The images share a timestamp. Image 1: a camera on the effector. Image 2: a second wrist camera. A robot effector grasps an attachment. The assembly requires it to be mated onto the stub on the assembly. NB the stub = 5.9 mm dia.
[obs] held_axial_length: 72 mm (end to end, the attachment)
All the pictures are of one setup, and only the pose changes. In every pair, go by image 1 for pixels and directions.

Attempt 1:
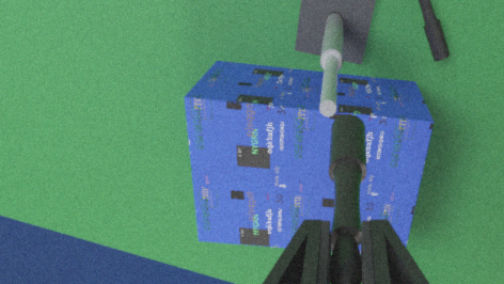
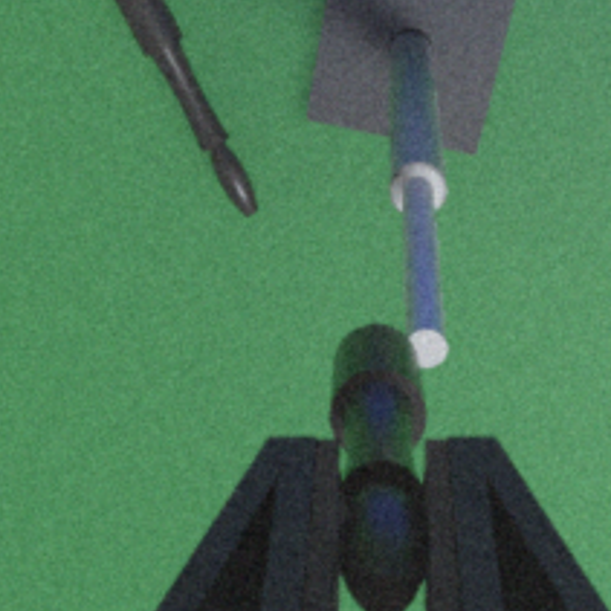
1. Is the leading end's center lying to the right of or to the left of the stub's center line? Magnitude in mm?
7.2 mm right

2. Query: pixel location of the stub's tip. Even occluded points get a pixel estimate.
[327, 108]

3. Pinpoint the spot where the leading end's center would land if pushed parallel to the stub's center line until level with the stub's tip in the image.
[348, 117]

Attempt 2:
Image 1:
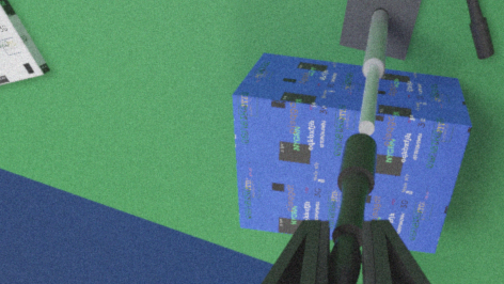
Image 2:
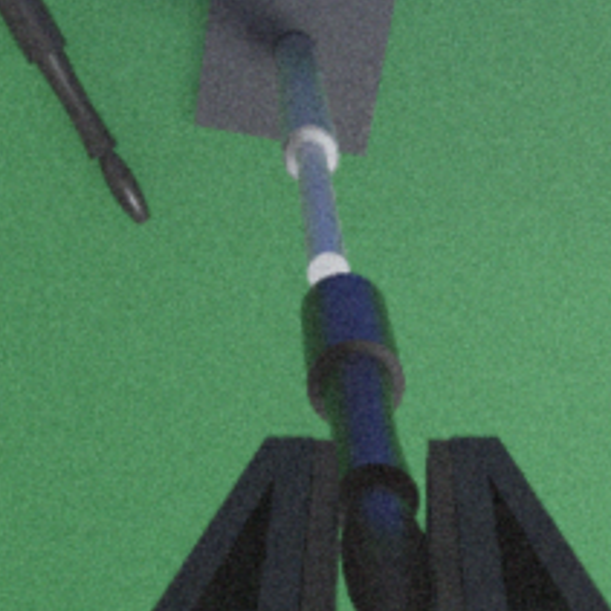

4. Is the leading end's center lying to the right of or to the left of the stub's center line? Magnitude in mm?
1.1 mm left

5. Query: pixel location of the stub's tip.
[366, 128]

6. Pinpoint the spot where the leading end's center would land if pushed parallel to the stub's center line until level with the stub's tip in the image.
[363, 128]

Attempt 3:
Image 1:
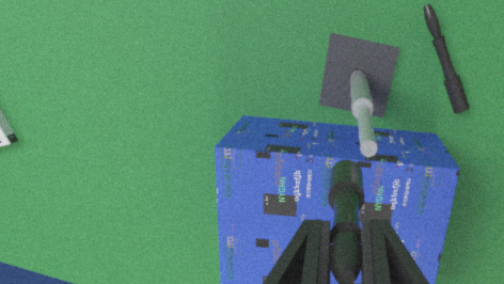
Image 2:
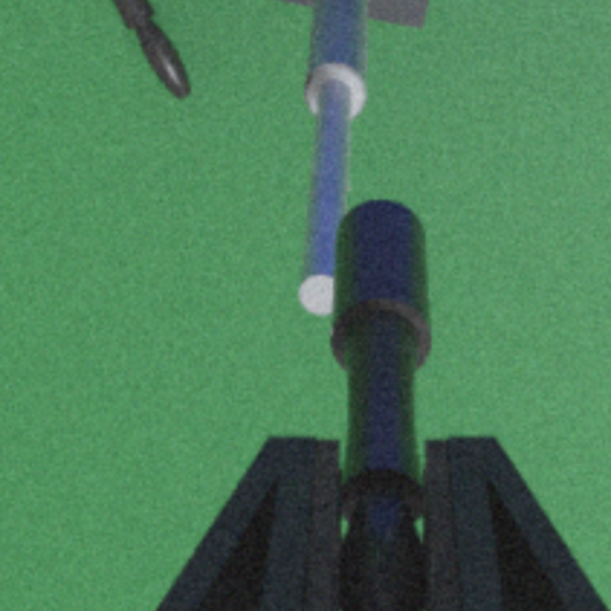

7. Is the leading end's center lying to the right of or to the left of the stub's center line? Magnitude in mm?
8.5 mm left

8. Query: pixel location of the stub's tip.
[368, 148]

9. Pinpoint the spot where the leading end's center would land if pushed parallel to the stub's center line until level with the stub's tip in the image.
[346, 173]
